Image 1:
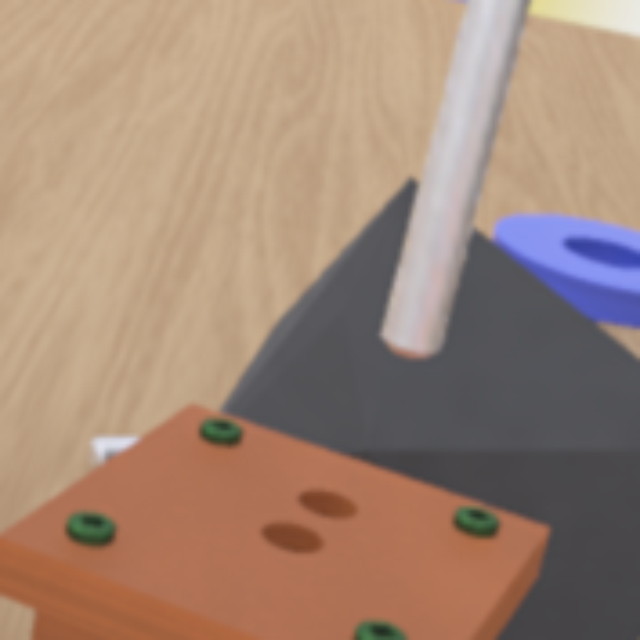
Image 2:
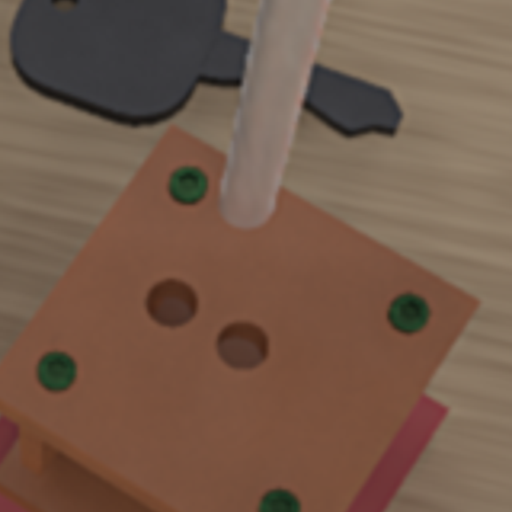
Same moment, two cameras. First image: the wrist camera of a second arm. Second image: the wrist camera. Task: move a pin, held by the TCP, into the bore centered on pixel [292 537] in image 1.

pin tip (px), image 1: (408, 350)
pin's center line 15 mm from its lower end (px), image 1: (452, 180)
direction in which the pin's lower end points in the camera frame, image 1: [-0.22, 0.95, 0.21]
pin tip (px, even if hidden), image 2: (244, 208)
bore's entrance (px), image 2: (242, 345)
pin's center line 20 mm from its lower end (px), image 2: (273, 89)
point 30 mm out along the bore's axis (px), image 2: (288, 215)
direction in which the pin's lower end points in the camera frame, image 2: [0.07, 0.30, 0.95]
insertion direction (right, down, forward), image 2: [0.06, 0.26, 0.96]
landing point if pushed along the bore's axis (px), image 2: (223, 282)
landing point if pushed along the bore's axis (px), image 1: (367, 535)

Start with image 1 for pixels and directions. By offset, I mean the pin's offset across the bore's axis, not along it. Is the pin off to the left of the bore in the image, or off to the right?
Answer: It's off to the right.

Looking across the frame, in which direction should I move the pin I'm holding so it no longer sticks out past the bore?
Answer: To the left.

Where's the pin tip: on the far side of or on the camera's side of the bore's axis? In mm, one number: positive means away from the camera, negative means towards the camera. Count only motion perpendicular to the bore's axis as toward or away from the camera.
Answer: 3.9

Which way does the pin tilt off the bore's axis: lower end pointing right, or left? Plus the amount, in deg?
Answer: 2° left

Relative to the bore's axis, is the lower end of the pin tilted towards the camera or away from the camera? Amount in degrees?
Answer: 1° towards

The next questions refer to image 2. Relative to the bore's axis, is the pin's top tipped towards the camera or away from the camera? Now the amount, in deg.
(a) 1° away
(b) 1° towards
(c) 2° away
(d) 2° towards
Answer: c

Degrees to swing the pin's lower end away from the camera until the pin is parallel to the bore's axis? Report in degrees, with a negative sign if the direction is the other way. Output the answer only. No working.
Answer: 2
